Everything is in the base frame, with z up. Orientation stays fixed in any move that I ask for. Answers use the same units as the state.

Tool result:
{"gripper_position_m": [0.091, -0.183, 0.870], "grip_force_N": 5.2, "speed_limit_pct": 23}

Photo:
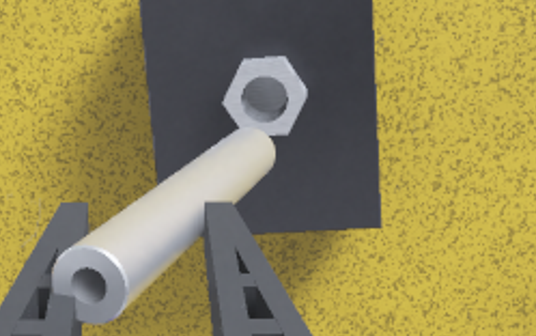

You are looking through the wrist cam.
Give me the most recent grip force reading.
5.2 N
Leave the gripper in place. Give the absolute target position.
[0.091, -0.183, 0.870]
